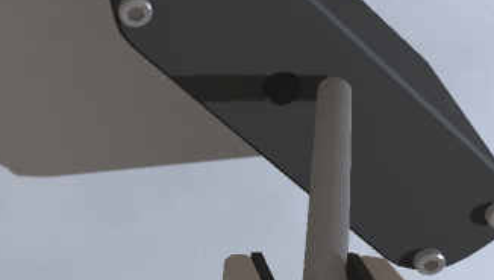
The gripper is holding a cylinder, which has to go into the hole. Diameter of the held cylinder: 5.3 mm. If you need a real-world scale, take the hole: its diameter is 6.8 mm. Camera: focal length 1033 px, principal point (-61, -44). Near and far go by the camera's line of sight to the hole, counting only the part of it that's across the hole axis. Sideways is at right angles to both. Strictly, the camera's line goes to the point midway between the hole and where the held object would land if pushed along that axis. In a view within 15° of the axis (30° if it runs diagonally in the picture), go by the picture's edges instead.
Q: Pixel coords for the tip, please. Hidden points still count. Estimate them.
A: (334, 90)
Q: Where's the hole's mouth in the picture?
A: (281, 88)
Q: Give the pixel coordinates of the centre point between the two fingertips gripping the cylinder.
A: (301, 271)
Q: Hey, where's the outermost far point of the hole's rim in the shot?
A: (289, 103)
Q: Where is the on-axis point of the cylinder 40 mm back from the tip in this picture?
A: (327, 233)
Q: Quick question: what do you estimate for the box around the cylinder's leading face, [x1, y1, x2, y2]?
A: [318, 76, 351, 104]
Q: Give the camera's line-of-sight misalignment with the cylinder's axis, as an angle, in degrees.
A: 28°
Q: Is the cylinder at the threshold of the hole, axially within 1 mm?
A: Yes
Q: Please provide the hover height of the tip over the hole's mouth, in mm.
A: 1 mm
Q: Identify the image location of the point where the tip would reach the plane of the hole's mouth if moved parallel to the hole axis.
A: (333, 87)
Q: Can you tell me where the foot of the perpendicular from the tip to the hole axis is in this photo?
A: (283, 92)
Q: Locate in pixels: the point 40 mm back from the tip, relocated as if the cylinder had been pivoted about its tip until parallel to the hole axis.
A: (429, 267)
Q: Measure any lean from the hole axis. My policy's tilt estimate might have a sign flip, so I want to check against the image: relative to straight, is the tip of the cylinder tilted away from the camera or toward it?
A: The tip is tilted away from the camera.
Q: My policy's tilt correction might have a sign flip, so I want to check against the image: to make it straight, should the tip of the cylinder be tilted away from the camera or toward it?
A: The tip should be tilted toward the camera.
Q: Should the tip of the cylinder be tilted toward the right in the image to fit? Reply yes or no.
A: no
